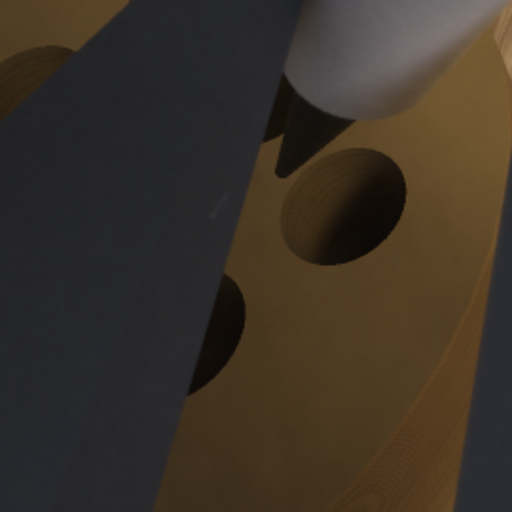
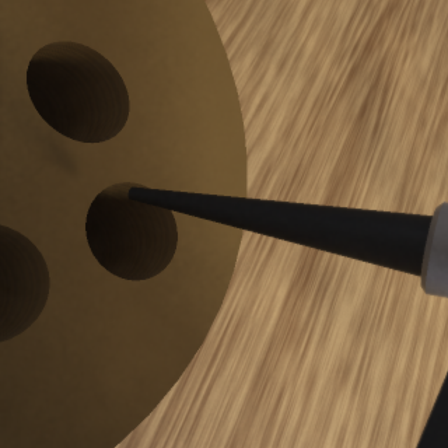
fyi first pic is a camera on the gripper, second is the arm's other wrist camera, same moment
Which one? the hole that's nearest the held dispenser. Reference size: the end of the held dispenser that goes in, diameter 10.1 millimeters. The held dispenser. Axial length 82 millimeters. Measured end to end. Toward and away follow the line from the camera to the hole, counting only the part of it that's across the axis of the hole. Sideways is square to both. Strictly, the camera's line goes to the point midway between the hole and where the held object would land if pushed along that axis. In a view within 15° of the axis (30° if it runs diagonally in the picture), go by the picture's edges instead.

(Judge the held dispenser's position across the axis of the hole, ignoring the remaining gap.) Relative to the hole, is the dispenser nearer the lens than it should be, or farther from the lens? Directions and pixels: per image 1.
Farther

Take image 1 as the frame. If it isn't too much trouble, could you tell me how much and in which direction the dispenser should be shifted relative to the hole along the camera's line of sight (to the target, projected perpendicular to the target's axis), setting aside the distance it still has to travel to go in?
6 mm toward the camera

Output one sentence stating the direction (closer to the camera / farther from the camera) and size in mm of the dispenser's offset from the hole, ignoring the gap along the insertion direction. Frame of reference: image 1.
The dispenser is 6 mm farther from the camera.

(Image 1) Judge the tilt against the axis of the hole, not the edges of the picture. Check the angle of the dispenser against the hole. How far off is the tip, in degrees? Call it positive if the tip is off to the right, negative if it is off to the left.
-15°

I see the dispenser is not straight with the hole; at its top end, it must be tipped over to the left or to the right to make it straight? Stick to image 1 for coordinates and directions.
It must be tipped to the left.

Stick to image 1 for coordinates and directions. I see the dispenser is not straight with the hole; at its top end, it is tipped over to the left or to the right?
It is tipped to the right.

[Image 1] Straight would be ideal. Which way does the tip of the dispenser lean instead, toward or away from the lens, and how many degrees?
Away from the lens, 28°

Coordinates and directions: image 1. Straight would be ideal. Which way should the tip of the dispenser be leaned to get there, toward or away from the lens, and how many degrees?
Toward the lens, 28°

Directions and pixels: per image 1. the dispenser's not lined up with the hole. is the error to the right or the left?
to the left

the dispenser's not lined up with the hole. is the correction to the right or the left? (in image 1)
to the right

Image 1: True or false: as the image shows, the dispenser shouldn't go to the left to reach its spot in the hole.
True
